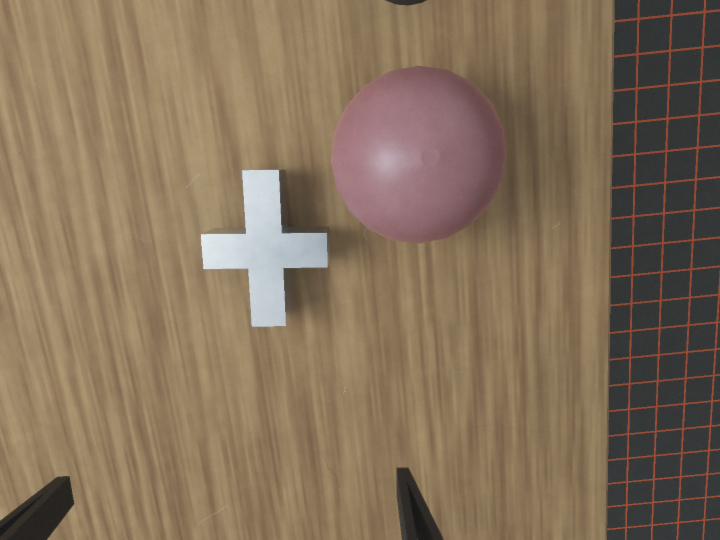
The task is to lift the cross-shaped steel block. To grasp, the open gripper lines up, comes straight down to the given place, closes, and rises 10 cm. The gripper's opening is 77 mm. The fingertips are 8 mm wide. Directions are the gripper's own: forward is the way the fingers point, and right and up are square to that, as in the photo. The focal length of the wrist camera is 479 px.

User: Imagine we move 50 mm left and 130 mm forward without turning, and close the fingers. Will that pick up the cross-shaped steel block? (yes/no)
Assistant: no
